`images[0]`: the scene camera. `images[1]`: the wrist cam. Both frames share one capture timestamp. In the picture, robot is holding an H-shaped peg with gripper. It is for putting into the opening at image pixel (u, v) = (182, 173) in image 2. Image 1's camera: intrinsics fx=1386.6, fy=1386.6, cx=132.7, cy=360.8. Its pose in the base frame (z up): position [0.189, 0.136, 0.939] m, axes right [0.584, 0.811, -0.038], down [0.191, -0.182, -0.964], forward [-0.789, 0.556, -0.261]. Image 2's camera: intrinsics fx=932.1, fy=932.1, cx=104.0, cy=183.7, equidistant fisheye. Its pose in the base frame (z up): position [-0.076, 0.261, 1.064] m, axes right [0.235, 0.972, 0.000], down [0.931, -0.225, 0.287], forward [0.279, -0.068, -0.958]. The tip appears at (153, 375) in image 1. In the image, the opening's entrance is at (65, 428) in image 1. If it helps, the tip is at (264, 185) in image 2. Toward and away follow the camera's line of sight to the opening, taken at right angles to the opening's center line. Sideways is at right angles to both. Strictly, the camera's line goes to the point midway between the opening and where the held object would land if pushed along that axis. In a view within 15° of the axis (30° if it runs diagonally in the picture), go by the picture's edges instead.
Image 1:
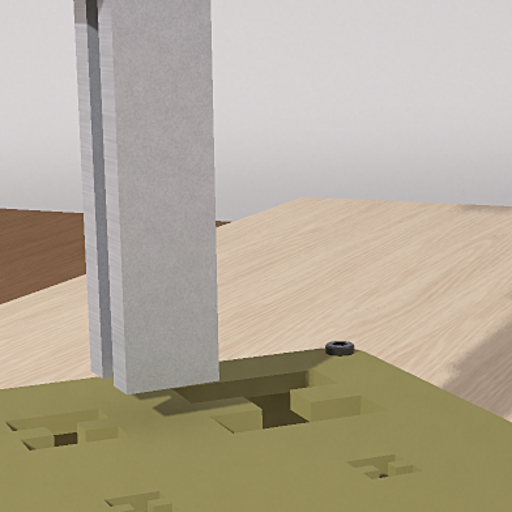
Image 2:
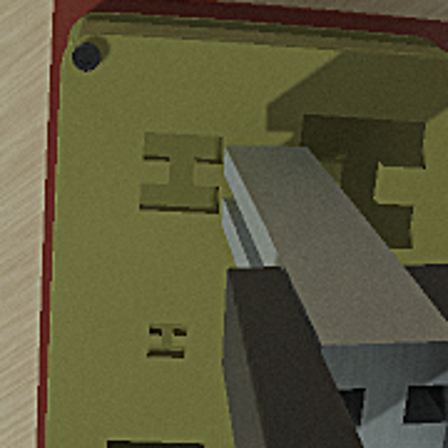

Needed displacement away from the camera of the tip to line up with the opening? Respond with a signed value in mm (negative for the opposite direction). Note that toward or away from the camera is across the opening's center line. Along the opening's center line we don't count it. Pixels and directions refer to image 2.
-8

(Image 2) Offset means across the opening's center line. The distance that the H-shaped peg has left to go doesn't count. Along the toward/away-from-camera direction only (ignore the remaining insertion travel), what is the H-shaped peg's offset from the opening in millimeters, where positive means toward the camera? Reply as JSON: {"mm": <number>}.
{"mm": -8}

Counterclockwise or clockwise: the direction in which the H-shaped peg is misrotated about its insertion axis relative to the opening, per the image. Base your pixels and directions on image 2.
counterclockwise

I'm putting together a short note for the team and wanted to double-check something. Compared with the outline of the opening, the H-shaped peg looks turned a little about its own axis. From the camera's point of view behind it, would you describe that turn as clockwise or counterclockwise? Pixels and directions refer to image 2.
Counterclockwise

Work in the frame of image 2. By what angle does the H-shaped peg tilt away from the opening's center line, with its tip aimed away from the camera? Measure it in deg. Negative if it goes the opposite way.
0

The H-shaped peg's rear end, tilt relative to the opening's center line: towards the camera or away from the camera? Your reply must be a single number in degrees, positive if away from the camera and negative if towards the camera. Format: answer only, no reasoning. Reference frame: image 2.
0

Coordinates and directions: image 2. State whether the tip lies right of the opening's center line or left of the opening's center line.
Right

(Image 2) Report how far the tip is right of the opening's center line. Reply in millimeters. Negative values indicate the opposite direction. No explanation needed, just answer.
16
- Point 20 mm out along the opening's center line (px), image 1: (59, 322)
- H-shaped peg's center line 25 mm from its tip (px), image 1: (149, 242)
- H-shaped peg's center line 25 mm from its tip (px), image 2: (284, 222)
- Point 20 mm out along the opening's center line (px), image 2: (189, 200)
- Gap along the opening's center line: 8 mm
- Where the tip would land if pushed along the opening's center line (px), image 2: (258, 176)
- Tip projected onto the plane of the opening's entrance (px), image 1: (155, 415)
